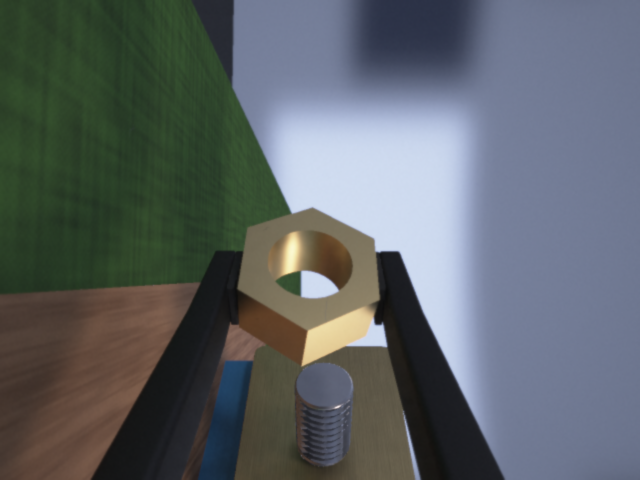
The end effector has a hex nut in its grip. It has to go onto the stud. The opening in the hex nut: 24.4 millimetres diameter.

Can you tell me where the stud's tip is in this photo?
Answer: (323, 383)
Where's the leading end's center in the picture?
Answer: (304, 301)
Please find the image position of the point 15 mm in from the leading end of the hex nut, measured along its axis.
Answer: (308, 273)
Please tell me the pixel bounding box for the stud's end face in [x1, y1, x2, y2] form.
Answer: [296, 363, 351, 406]
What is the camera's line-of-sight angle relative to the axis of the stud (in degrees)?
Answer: 41°
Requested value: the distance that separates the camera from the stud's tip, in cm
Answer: 19.1 cm
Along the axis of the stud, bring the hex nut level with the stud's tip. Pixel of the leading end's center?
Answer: (306, 405)
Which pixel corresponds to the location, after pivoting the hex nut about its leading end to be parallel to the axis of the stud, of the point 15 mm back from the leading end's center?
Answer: (303, 262)
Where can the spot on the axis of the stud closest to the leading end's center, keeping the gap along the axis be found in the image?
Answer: (325, 281)
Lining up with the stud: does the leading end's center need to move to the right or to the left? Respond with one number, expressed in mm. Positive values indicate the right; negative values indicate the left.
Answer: 7
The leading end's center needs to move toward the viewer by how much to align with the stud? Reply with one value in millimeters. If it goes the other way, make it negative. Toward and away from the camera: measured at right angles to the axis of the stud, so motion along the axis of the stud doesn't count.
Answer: -10
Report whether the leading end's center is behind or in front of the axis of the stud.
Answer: in front
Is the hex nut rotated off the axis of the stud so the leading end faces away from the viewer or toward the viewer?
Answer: away
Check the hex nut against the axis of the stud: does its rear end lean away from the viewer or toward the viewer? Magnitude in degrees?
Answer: toward, 17°
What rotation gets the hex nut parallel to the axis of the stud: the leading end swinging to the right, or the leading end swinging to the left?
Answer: right
